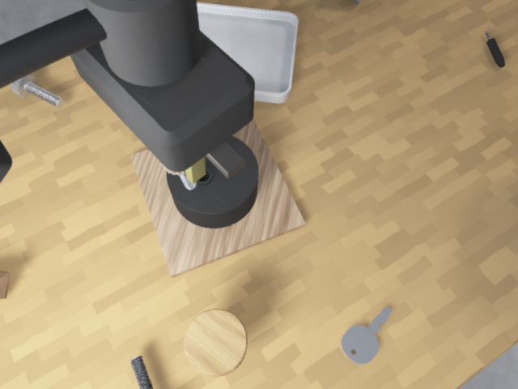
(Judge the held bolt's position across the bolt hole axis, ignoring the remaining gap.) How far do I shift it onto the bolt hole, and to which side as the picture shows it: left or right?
10.9 mm to the right

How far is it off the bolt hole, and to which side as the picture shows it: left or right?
10.9 mm to the left

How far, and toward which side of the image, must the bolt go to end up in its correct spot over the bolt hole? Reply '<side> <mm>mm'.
right 10.9mm

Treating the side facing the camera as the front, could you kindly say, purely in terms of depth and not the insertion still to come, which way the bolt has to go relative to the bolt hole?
Toward the back

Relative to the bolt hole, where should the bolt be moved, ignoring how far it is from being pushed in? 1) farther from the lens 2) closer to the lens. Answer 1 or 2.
1
